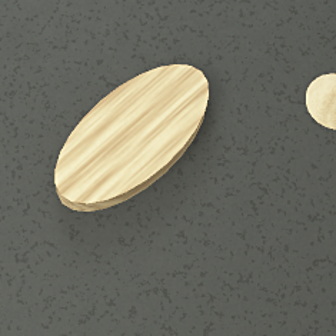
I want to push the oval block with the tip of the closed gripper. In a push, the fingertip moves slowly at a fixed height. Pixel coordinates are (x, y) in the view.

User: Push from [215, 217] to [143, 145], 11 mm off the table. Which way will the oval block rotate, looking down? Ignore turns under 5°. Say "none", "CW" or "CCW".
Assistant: none
